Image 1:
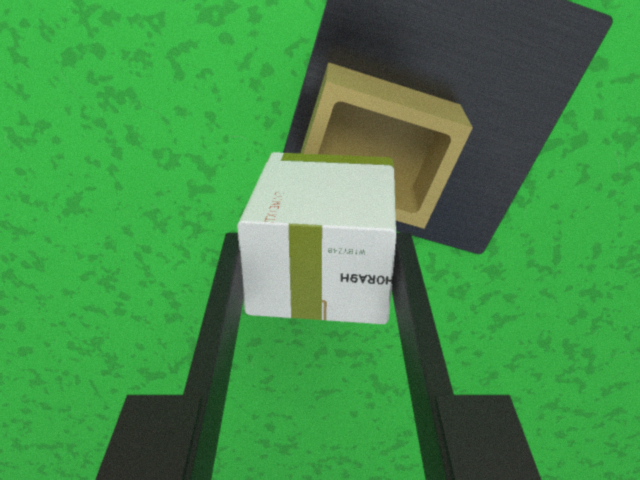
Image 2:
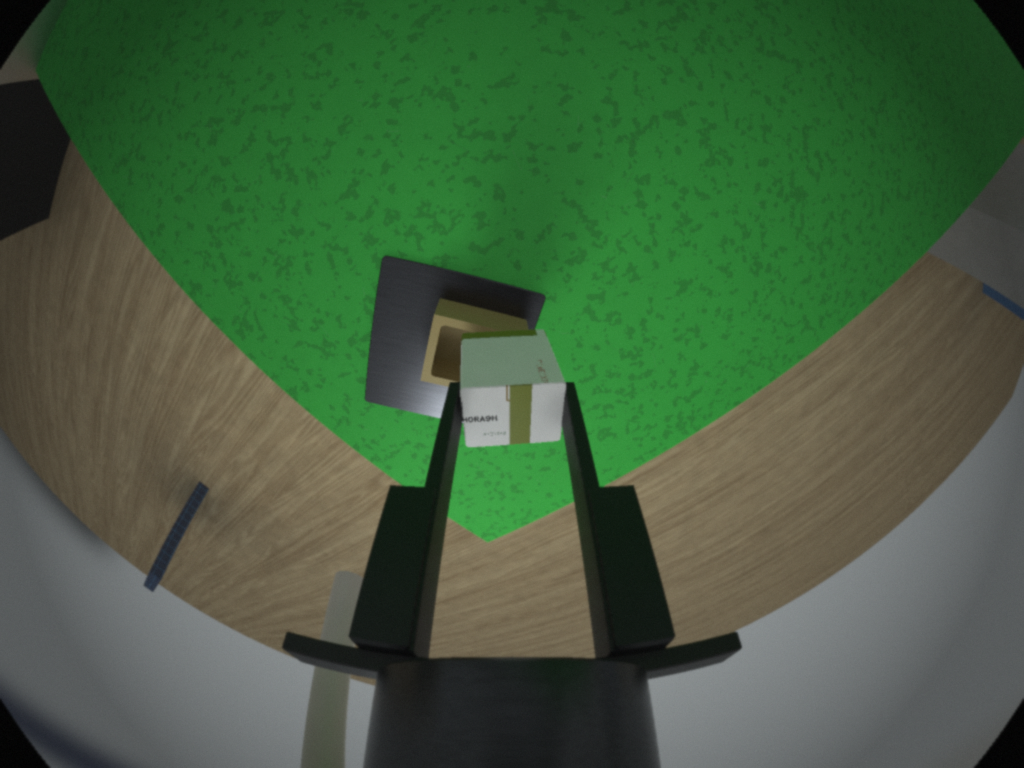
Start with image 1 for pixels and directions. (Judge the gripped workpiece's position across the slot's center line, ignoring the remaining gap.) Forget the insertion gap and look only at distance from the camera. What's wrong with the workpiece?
Too far from the camera.
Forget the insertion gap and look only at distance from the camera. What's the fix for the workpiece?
Move it toward the camera.
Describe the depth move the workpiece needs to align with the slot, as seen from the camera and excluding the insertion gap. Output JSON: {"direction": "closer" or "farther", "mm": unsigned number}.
{"direction": "closer", "mm": 8.1}
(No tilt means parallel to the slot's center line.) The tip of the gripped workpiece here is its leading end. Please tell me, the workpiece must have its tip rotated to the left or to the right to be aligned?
To the left.
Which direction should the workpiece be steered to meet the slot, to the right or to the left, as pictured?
It should be steered to the right.
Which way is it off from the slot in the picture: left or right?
Left
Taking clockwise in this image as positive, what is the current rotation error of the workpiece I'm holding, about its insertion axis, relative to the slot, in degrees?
-17°
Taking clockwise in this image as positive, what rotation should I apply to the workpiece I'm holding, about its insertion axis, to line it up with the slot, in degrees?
+17°
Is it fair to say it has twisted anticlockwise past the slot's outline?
Yes
